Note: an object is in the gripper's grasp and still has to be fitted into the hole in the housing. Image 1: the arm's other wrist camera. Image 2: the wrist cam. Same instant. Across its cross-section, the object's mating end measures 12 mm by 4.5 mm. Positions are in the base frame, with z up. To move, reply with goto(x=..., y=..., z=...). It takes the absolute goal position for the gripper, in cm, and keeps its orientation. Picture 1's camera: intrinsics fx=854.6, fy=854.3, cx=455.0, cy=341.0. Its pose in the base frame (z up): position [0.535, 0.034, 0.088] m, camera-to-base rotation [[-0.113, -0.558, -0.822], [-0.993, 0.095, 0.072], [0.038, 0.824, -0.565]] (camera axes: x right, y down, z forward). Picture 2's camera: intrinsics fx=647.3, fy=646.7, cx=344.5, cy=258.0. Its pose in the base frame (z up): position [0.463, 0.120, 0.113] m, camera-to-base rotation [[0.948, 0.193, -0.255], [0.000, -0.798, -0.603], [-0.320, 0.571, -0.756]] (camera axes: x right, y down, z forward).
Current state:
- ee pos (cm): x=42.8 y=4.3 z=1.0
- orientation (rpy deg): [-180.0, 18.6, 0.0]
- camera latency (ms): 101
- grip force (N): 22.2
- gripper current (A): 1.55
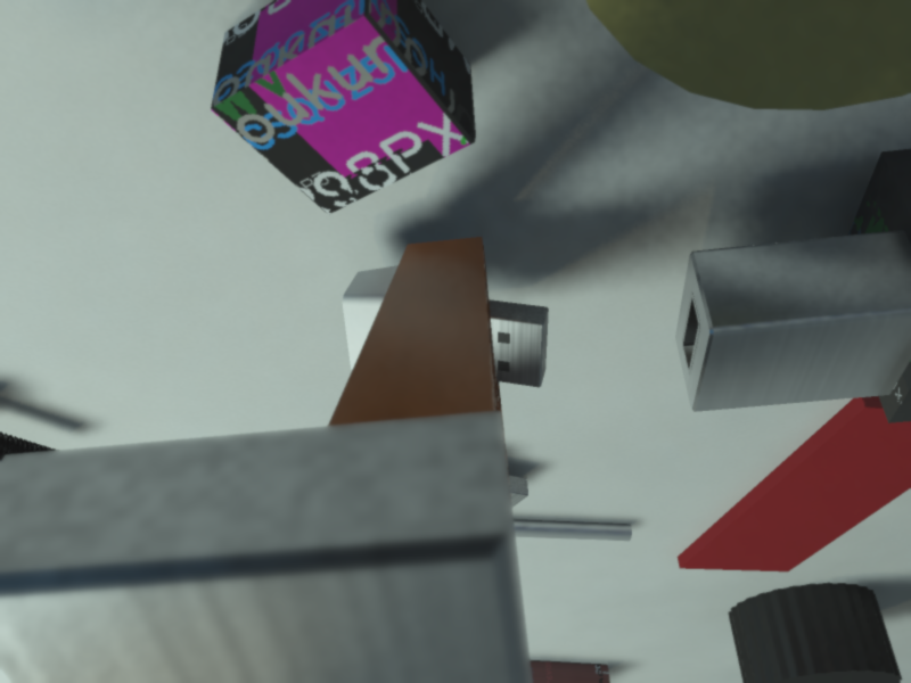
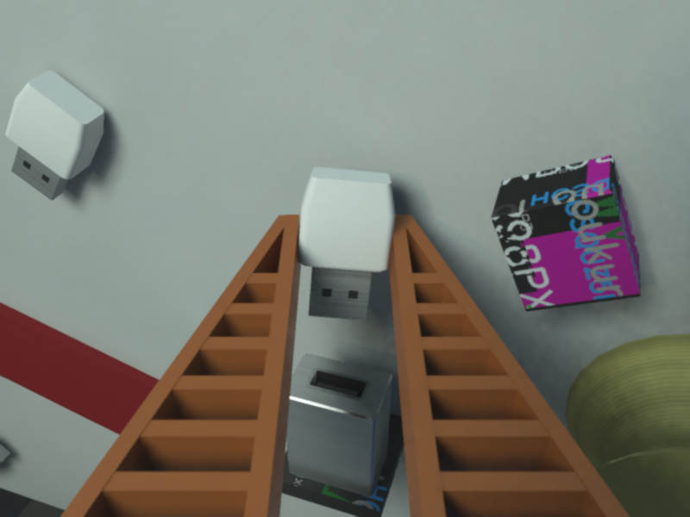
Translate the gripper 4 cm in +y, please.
goto(x=42.8, y=8.3, z=1.0)

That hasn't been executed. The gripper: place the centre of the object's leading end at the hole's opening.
goto(x=42.8, y=2.2, z=1.0)
